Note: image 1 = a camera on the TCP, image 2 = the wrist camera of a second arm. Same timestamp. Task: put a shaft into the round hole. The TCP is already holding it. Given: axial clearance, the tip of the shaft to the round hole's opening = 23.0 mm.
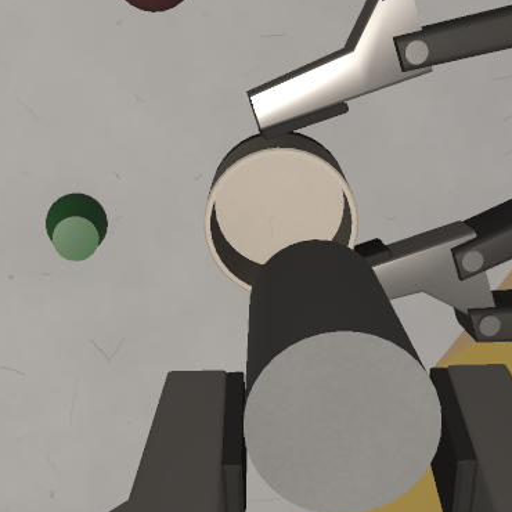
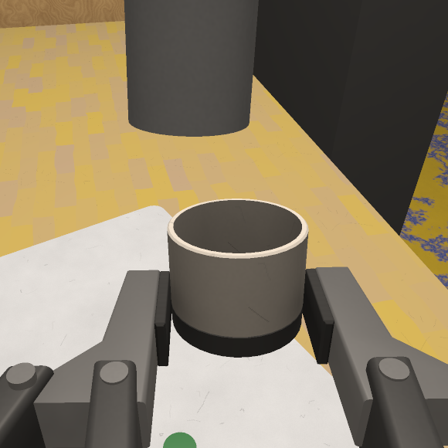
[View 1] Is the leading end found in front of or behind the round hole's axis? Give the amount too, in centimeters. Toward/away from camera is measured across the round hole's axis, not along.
behind, 0.9 cm

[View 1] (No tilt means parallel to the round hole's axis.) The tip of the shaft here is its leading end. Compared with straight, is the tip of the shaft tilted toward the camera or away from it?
The tip is tilted 3° away from the camera.

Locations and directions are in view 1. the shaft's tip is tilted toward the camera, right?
no

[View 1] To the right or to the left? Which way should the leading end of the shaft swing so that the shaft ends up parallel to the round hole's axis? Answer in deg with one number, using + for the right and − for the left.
1

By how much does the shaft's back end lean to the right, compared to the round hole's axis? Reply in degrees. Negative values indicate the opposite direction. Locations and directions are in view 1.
1

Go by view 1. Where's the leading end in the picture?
[316, 304]

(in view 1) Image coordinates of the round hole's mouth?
[281, 225]

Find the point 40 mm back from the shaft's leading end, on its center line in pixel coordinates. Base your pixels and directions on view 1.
[335, 393]

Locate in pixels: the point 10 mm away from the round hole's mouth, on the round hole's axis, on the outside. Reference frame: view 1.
[282, 238]

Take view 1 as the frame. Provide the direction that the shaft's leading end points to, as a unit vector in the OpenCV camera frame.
[0.01, -0.24, 0.97]

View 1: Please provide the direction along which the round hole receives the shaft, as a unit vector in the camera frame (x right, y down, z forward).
[0.01, -0.30, 0.95]

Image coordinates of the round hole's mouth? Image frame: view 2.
[236, 223]

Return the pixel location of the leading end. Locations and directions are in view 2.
[188, 120]

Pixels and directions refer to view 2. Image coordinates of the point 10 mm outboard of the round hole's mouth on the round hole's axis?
[237, 179]

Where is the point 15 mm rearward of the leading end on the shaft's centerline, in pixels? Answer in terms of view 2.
[190, 35]

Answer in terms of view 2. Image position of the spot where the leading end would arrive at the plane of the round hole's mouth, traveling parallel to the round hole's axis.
[192, 230]

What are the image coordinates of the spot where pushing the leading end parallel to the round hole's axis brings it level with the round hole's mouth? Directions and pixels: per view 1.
[309, 265]

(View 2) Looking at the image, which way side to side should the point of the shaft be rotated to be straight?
Right

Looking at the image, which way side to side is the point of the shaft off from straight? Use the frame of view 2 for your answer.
Left
